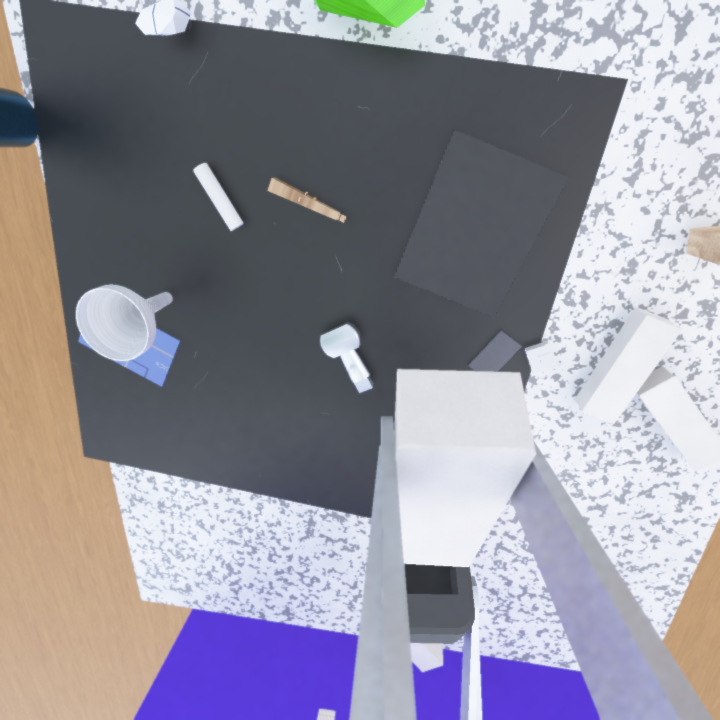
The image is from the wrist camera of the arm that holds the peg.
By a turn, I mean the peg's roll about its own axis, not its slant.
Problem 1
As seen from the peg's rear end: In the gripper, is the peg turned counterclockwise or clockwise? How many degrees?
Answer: Clockwise, 3°

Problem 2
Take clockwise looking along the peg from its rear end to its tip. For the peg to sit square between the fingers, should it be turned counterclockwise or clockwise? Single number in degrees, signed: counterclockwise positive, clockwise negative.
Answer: 3
